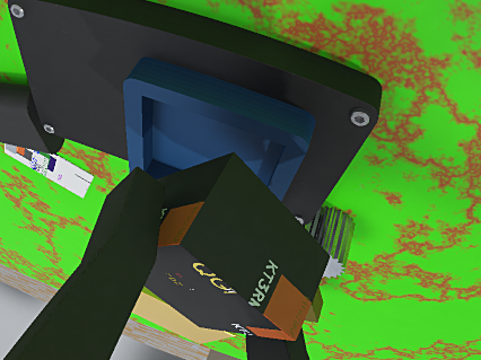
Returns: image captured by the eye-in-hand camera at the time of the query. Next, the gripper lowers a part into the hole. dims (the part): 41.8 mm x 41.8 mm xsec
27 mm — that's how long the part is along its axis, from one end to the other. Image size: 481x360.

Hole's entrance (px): [204, 162]
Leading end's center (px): [234, 217]
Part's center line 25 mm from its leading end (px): [194, 290]
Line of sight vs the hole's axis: 56 degrees
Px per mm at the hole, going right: 2.9
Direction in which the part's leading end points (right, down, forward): [0.45, -0.78, 0.44]
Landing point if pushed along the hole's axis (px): [258, 155]
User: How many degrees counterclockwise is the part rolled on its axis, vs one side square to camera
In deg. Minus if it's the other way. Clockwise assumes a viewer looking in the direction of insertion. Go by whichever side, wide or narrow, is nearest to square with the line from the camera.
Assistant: -31
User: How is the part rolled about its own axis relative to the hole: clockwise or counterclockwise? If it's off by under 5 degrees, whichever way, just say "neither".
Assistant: Clockwise
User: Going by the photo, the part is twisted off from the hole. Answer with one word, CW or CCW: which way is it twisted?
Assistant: CW
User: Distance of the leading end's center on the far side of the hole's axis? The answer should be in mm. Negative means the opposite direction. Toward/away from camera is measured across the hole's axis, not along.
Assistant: -15.6
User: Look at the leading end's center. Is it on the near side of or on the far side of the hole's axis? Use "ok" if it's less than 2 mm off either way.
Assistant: Near side
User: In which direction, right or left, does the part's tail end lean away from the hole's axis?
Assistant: Left
